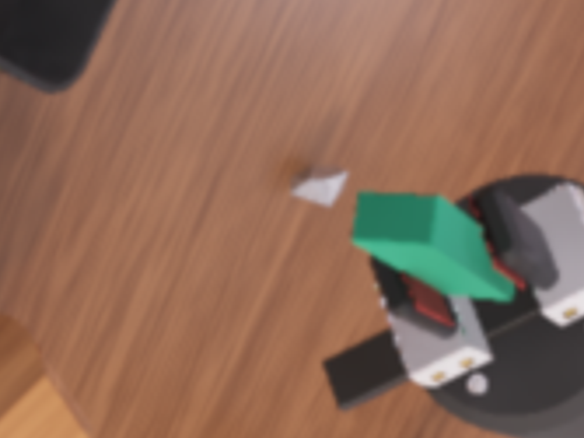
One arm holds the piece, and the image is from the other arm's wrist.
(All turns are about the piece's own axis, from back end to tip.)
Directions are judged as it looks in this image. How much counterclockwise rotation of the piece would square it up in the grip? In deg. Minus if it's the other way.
31

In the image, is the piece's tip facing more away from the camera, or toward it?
toward

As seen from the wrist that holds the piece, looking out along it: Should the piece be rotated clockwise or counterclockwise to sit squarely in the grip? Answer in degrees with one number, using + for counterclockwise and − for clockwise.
-31
